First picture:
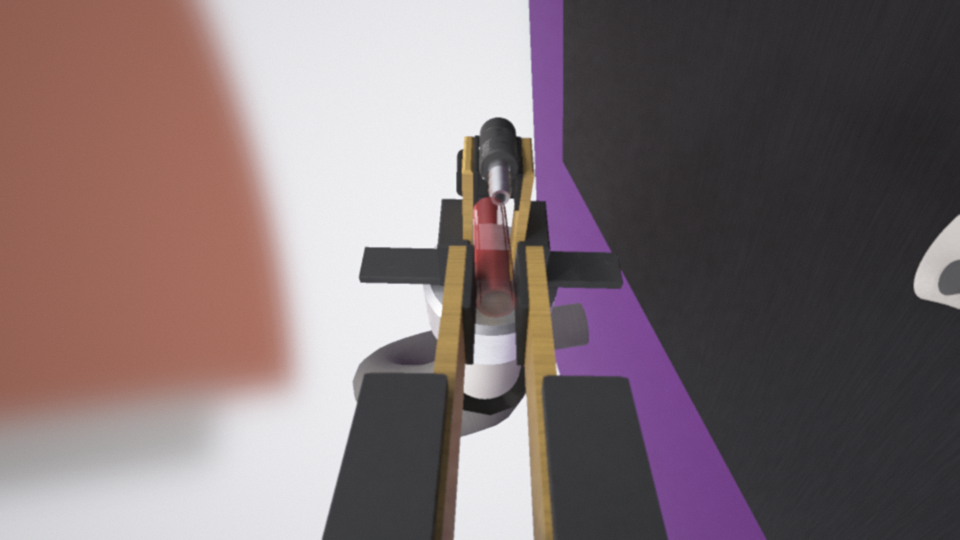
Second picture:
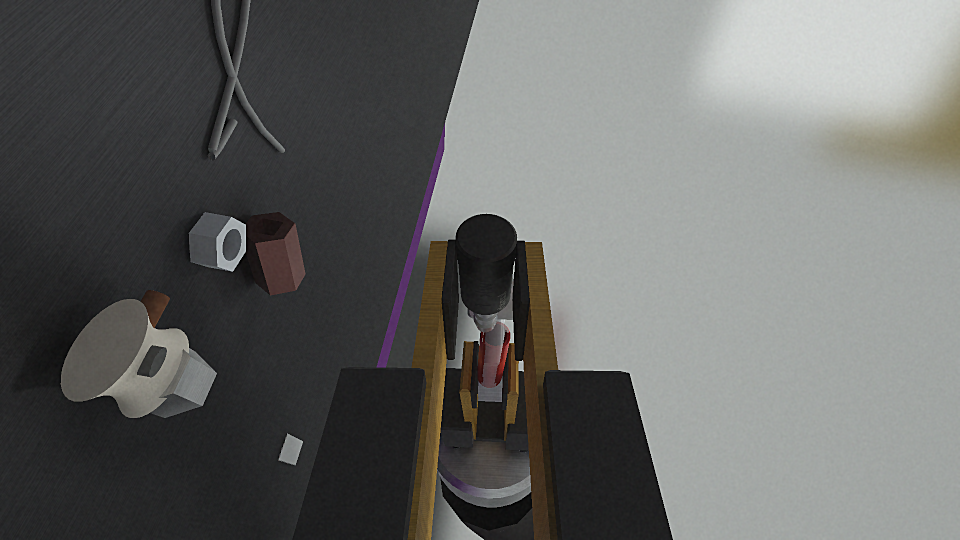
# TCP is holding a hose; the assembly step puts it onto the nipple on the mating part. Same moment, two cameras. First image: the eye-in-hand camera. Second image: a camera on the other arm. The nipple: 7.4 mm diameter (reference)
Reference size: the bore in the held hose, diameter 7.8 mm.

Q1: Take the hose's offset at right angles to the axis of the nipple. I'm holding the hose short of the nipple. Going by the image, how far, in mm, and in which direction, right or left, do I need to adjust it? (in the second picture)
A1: 3.3 mm, left

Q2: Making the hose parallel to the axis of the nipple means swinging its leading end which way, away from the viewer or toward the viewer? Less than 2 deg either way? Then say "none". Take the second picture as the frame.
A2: none

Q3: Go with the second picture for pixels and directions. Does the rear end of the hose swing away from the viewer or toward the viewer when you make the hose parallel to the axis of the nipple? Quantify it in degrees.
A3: 1 deg toward

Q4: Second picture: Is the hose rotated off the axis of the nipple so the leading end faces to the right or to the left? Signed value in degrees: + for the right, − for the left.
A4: 2
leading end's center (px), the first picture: [489, 210]
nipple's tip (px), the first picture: [500, 198]
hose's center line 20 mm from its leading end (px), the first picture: [492, 251]
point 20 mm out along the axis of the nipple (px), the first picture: [502, 237]
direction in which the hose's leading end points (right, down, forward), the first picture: [-0.02, -0.65, 0.76]
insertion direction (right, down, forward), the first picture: [0.01, -0.67, 0.74]
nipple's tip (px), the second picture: [485, 324]
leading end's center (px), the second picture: [495, 334]
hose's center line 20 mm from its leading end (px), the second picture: [492, 357]
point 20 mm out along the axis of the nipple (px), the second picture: [484, 349]
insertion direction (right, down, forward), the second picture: [0.00, -0.56, -0.83]
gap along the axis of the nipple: 5.8 mm
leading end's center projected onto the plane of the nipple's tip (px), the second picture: [495, 326]
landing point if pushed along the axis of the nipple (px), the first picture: [489, 200]
